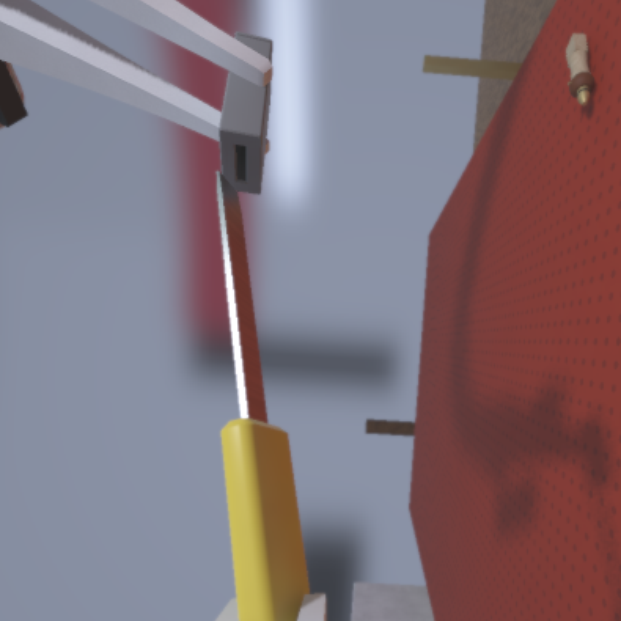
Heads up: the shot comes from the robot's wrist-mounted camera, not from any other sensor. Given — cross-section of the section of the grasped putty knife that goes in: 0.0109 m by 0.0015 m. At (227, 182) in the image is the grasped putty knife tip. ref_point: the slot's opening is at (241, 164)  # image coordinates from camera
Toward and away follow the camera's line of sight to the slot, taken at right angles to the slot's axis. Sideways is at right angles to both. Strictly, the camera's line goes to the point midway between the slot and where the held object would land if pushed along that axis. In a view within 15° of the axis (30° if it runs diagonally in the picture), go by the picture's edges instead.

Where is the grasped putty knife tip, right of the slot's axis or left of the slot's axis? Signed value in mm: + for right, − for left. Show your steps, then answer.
Tip at (227, 182), slot at (241, 164)
Gap along the axis ≈ 3.8 mm
Pushed straight in, it lands at (228, 173)
Its miss has a component of 11.0 px left
Scale that way ≈ 3.65 px/mm
Offset = 11.0 / 3.65 = 3.0 mm
Final answer: -3.0
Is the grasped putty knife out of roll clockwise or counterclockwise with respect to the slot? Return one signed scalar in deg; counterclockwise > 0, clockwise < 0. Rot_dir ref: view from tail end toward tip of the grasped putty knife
+28
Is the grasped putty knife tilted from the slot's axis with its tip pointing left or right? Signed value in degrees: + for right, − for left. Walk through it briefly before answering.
Tip at (227, 182)
50 mm back along its center line: (245, 338)
If it were straight, that would be at (205, 326)
The difference has a component of 41.9 px right
At about 4.15 px/mm, that's 41.9 / 4.15 = 10.1 mm
Its tail end leans asin(10.1 / 50) = 12° that way, so its tip points left
Final answer: -12
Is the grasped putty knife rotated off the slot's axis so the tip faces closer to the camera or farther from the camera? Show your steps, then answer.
If it were straight, the grasped putty knife would be seen about 43° from end-on
It's seen about 50° from end-on
Its tail end leans 50 - 43 = 7° farther from the camera, so its tip points closer to the camera
Final answer: Closer
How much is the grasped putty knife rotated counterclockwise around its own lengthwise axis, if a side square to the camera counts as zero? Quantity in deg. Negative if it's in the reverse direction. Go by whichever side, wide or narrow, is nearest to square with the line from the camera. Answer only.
+26
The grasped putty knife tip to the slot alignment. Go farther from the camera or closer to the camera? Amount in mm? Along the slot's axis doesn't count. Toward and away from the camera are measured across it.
Closer, 4.3 mm
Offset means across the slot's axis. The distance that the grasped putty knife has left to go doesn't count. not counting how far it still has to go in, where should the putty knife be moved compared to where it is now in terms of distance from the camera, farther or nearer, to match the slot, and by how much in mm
nearer, 4.3 mm
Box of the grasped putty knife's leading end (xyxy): [216, 170, 237, 193]
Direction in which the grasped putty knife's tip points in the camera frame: [-0.19, -0.94, 0.28]
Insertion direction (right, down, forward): [-0.04, -0.89, 0.45]
